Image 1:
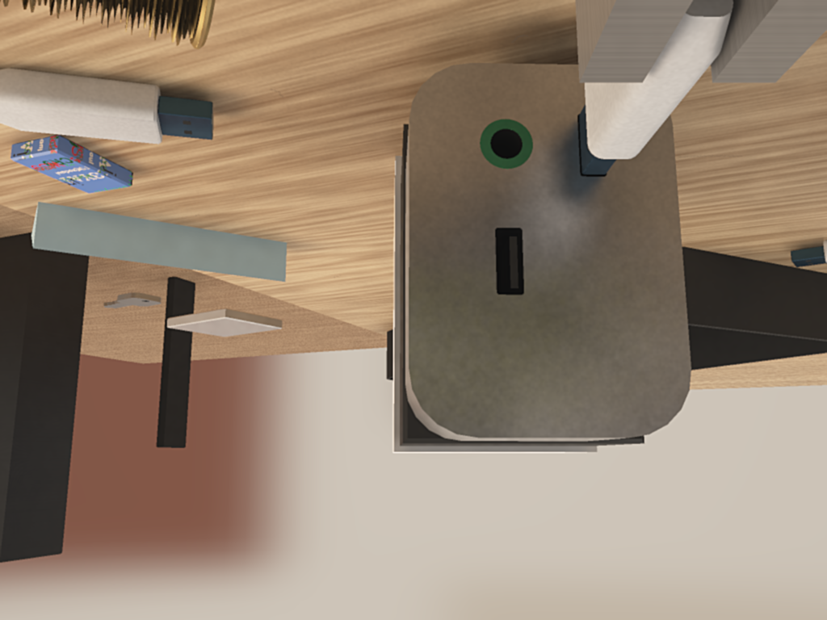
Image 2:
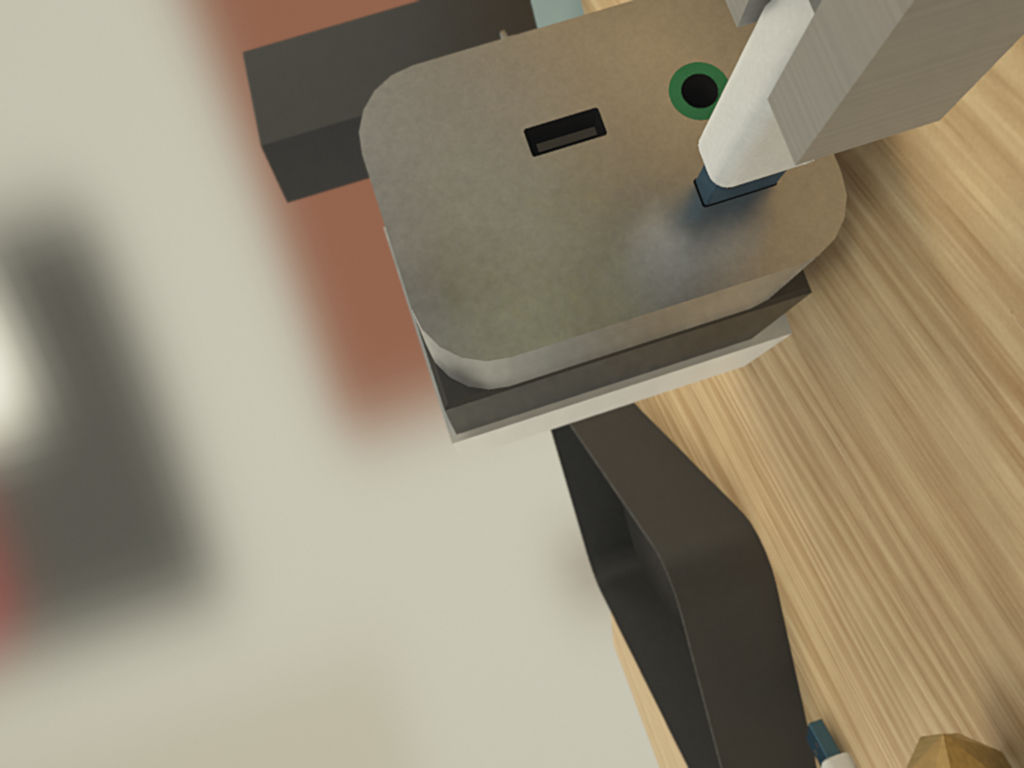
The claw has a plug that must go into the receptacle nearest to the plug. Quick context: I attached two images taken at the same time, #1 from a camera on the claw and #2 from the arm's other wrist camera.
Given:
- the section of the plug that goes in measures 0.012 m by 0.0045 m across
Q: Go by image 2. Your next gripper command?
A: It's lined up and straight, so slide it straight in.
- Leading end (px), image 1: (592, 144)
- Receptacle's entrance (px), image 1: (591, 145)
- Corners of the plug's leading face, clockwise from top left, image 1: (578, 114), (602, 114), (606, 174), (581, 174)
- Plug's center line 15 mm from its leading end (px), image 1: (616, 106)
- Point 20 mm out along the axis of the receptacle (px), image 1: (626, 92)
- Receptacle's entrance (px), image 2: (735, 182)
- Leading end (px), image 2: (736, 181)
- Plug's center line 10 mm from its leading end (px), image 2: (754, 154)
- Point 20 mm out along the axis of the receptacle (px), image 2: (774, 122)
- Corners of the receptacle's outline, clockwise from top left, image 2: (692, 179), (767, 156), (778, 184), (703, 208)
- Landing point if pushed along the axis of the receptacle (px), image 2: (735, 182)
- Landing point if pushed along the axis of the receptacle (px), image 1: (592, 144)
